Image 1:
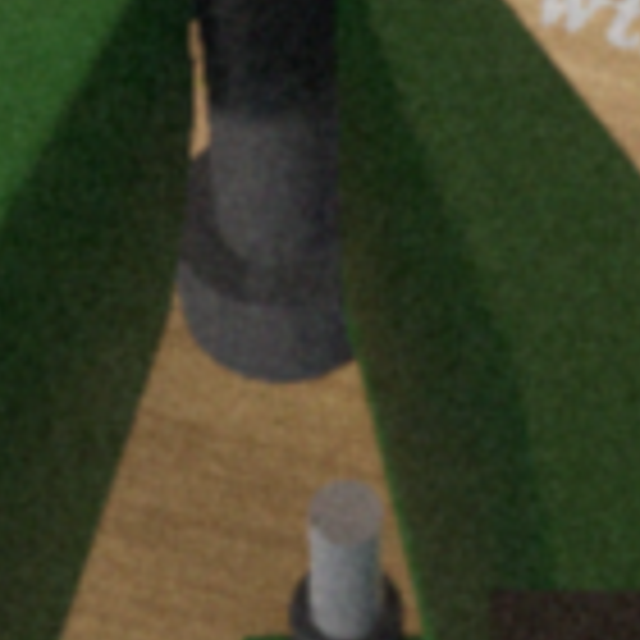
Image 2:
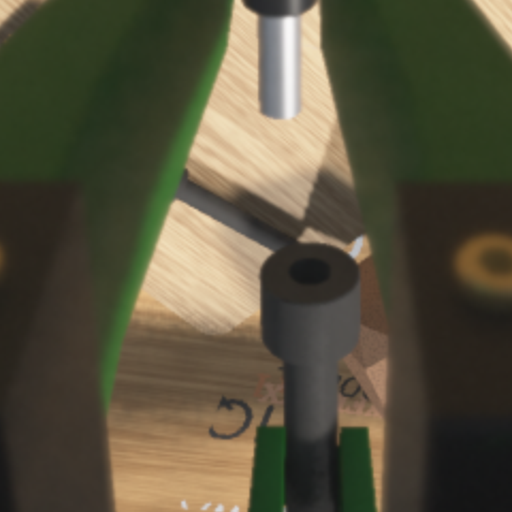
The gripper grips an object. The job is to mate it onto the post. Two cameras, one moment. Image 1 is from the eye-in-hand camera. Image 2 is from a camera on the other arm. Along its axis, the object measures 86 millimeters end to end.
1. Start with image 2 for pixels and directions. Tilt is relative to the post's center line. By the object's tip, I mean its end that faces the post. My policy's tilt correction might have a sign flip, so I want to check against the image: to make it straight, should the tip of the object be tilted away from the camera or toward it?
The tip should be tilted toward the camera.

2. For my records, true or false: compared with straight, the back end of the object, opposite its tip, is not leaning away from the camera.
True

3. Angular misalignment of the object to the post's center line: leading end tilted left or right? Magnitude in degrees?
0.5 degrees left
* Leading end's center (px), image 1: (285, 291)
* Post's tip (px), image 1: (345, 512)
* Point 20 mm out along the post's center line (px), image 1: (344, 394)
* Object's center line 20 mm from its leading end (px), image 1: (276, 153)
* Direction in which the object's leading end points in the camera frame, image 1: [0.04, 0.64, 0.77]
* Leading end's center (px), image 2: (310, 271)
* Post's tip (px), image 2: (280, 107)
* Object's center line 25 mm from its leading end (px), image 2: (310, 390)
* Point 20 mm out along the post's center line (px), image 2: (281, 210)
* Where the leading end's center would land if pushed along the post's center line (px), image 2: (310, 103)
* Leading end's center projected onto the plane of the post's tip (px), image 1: (294, 501)
